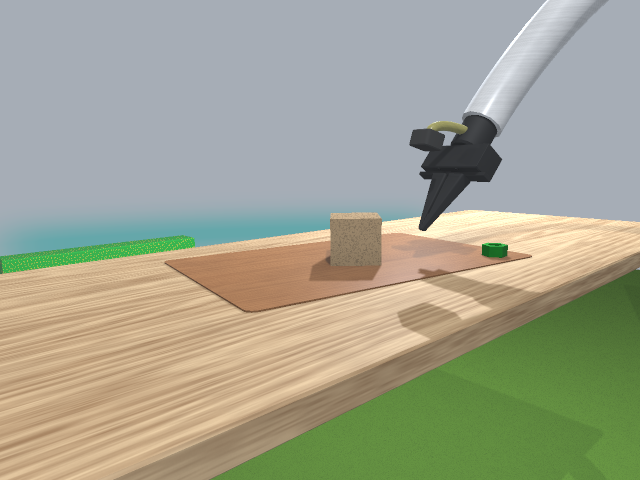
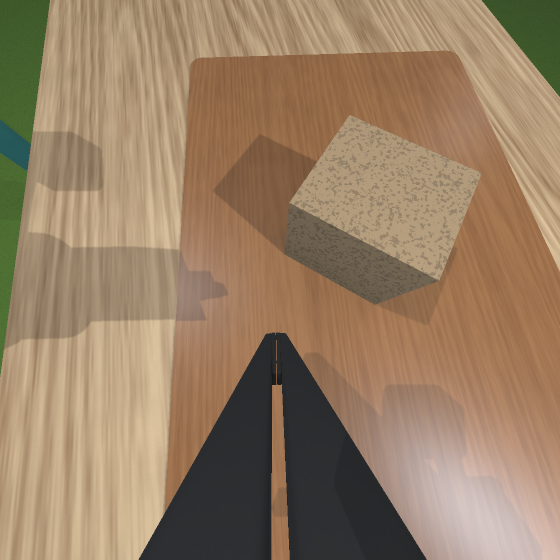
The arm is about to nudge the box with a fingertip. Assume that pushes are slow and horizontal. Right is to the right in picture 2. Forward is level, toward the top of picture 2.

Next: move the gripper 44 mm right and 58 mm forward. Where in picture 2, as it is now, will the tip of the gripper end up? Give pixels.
(351, 236)

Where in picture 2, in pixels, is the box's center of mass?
(363, 221)

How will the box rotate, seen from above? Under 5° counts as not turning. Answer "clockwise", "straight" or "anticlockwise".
straight
